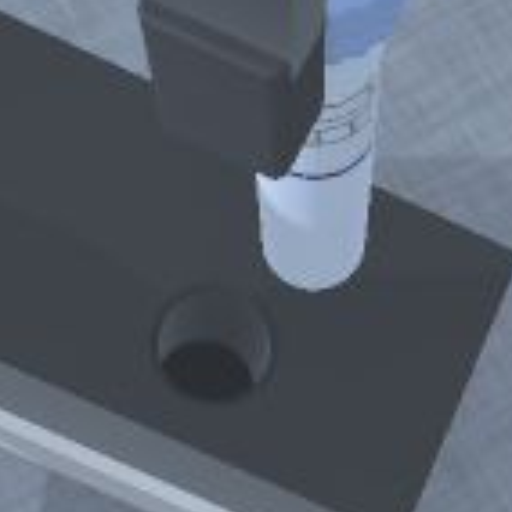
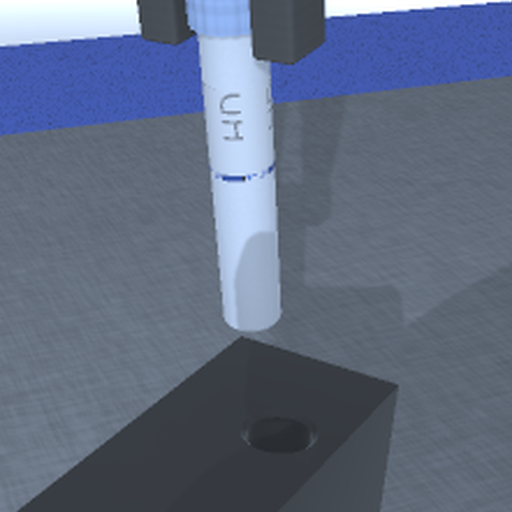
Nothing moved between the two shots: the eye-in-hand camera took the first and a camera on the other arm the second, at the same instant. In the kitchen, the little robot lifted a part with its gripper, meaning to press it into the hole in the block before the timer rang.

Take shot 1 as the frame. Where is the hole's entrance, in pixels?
(215, 344)
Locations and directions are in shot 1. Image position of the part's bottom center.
(313, 243)
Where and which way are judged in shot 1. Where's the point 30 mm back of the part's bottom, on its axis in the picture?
(314, 158)
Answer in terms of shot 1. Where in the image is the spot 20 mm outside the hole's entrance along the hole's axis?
(222, 314)
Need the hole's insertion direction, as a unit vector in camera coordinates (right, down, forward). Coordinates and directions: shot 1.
[-0.17, 0.19, 0.97]
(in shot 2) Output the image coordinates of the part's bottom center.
(252, 317)
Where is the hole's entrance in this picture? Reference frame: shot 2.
(279, 431)
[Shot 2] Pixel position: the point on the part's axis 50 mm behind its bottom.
(239, 125)
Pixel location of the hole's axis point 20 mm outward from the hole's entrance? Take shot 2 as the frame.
(283, 364)
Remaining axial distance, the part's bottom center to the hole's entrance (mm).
25.8 mm
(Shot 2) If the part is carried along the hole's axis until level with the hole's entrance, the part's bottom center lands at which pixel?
(249, 402)
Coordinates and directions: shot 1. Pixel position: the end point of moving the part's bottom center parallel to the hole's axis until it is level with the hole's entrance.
(294, 288)
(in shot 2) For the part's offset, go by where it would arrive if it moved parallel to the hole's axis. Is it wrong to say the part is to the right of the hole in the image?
Yes
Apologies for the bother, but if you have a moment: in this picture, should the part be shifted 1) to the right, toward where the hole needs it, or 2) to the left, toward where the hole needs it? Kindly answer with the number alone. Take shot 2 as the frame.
1
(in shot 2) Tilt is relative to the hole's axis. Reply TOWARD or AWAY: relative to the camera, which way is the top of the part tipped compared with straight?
TOWARD
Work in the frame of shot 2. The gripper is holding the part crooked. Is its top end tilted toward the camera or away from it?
toward
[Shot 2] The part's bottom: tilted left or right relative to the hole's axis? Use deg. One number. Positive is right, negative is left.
5
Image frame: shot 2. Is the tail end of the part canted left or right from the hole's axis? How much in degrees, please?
Left, 5°
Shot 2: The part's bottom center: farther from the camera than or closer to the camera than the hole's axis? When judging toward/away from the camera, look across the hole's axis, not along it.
Farther
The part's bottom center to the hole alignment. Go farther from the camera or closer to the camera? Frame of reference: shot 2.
Closer
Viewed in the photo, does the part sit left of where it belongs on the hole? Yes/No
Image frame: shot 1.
No
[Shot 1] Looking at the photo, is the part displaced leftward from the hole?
No
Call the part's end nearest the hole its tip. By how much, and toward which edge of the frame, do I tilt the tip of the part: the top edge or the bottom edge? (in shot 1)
4° toward the top edge
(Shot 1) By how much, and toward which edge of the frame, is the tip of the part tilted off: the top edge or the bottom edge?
4° toward the bottom edge
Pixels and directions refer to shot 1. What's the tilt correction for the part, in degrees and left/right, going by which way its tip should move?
7° left
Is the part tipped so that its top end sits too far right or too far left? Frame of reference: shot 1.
left
